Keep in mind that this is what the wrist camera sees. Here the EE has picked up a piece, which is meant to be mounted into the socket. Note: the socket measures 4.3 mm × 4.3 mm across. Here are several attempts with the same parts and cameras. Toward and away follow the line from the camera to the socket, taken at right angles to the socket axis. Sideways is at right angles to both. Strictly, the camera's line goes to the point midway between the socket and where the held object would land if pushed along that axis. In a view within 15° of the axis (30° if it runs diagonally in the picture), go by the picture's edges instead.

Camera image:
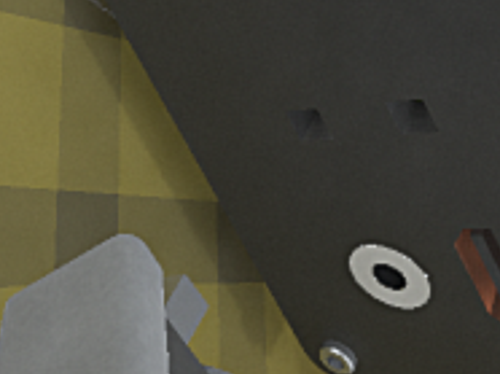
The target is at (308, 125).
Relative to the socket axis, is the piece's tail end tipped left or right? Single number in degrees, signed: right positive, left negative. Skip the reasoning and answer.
0.0
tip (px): (183, 291)

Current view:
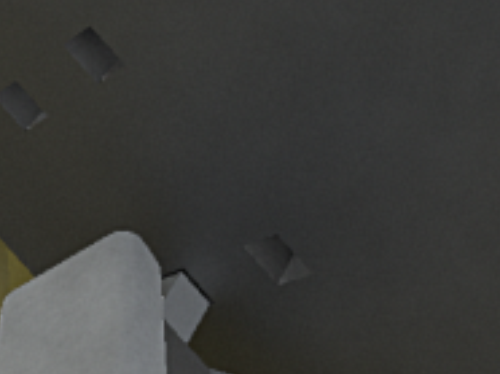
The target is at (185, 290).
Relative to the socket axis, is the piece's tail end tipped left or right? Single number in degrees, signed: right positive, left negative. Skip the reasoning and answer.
-0.2
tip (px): (183, 291)

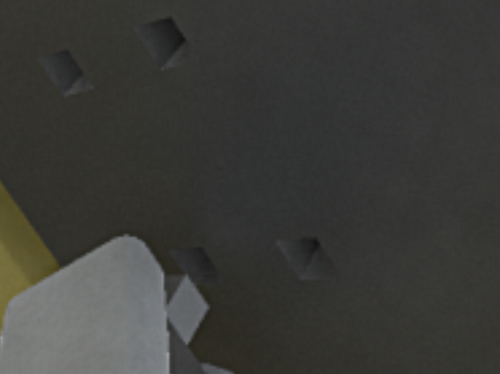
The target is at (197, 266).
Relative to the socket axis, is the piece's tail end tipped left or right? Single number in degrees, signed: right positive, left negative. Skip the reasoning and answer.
0.0
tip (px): (182, 290)

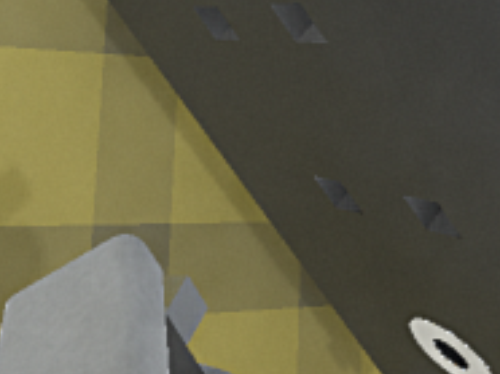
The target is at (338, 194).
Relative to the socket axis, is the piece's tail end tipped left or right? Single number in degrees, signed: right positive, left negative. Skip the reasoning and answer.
8.4
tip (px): (182, 290)

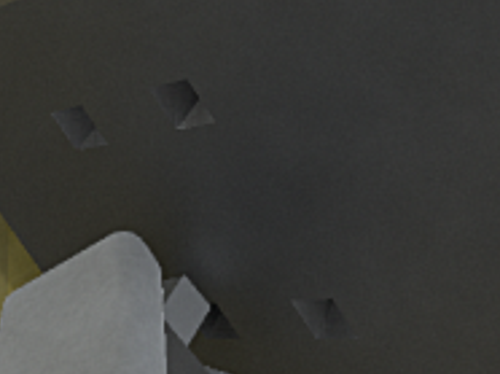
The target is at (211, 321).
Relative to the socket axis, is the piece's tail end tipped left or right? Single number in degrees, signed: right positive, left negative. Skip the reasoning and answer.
-1.5
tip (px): (185, 293)

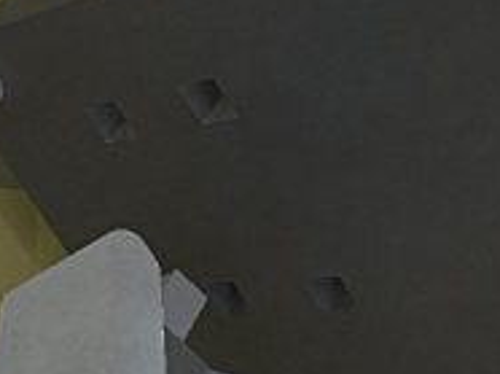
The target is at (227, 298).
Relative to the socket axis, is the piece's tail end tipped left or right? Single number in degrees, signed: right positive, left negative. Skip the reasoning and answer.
-0.1
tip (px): (181, 287)

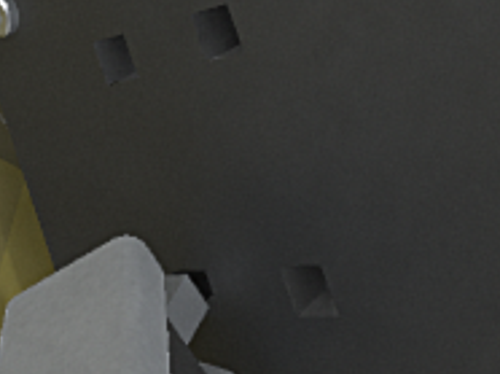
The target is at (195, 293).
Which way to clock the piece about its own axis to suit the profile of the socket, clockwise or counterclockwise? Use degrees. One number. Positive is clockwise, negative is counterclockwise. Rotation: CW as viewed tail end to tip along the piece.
0.9
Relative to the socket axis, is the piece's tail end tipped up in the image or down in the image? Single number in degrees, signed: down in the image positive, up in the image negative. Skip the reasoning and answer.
17.8
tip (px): (182, 290)
